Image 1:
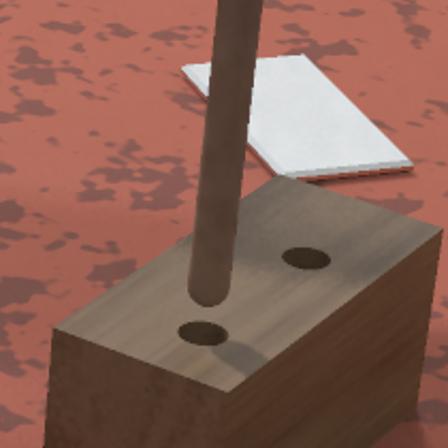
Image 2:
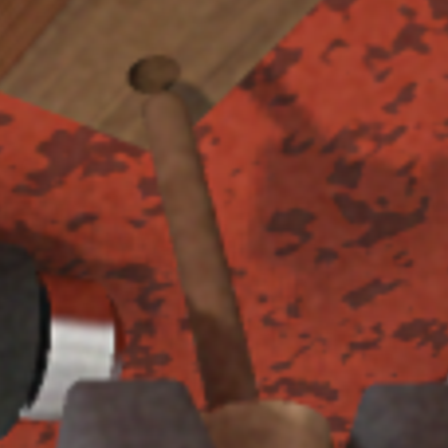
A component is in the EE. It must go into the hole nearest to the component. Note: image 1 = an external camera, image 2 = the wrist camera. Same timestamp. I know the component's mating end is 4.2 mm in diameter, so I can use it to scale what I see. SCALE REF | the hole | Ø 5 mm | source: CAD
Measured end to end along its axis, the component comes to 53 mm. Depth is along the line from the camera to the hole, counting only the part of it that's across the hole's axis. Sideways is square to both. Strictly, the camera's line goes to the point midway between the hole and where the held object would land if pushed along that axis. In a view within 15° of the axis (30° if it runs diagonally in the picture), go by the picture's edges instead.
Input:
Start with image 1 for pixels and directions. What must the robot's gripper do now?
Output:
It's lined up and straight, so guide it straight in.
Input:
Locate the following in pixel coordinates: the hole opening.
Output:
(203, 333)
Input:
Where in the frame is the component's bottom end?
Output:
(206, 304)
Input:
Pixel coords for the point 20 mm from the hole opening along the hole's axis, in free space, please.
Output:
(223, 148)
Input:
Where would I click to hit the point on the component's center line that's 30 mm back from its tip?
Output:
(238, 18)
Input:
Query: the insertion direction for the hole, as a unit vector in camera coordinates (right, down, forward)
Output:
[-0.05, 0.85, 0.53]
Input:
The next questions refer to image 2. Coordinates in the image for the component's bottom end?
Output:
(160, 97)
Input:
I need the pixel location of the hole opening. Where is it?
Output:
(153, 75)
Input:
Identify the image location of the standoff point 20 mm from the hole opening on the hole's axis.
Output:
(196, 247)
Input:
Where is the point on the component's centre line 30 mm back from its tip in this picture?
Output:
(228, 380)
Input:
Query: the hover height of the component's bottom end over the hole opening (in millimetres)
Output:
3 mm
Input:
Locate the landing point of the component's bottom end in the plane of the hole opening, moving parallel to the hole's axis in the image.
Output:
(154, 72)
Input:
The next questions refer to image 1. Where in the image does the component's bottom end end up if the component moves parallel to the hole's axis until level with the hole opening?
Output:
(203, 332)
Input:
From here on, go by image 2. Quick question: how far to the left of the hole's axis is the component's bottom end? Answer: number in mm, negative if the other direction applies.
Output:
0
